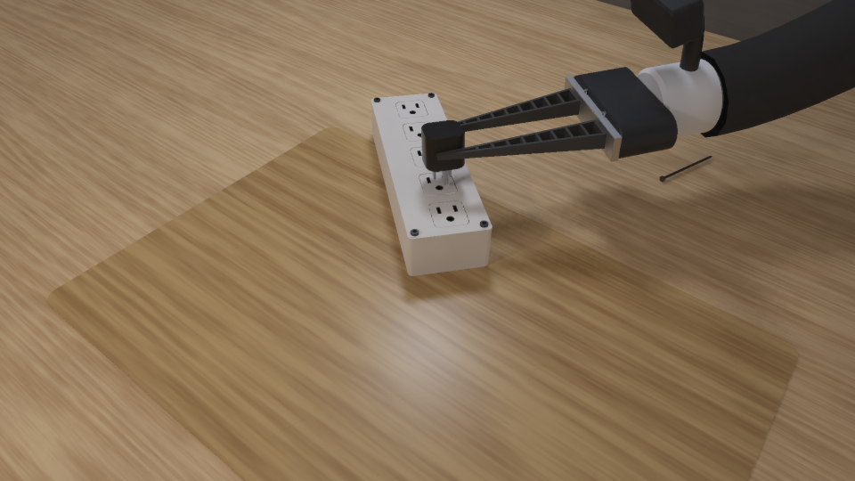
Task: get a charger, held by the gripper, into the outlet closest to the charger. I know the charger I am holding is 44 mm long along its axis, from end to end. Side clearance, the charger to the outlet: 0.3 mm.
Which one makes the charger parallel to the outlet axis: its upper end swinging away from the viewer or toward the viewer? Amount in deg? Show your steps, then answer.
Lower end at (443, 179)
30 mm back along its center line: (443, 145)
If it were straight, that would be at (445, 147)
The difference has a component of 2.6 px away from the viewer
At about 0.75 px/mm, that's 2.6 / 0.75 = 3.5 mm
Its upper end leans asin(3.5 / 30) = 7° that way, so its lower end points toward the viewer
So: toward, 7°
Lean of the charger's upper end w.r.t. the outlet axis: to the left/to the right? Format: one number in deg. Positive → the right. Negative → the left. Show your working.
Lower end at (443, 179)
30 mm back along its center line: (443, 145)
If it were straight, that would be at (445, 147)
The difference has a component of 2.0 px to the left
At about 1.32 px/mm, that's 2.0 / 1.32 = 1.5 mm
Its upper end leans asin(1.5 / 30) = 3° that way, so its lower end points to the right
So: -3
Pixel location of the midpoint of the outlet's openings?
(437, 183)
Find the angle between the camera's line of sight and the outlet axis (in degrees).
53°
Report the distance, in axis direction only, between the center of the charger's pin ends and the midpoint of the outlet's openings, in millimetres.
3.1 mm
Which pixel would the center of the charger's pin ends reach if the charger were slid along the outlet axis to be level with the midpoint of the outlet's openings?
(443, 182)
